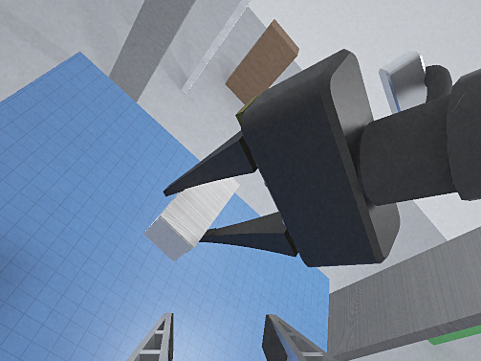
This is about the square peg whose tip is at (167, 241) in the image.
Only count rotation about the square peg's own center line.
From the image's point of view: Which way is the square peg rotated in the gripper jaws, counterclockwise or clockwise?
counterclockwise
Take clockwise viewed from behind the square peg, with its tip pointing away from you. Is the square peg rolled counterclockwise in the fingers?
no
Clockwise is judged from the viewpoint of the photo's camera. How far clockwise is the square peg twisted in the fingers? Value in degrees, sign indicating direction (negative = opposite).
-18
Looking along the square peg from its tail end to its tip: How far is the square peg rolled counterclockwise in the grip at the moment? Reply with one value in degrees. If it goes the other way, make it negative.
-18
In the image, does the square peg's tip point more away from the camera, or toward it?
toward
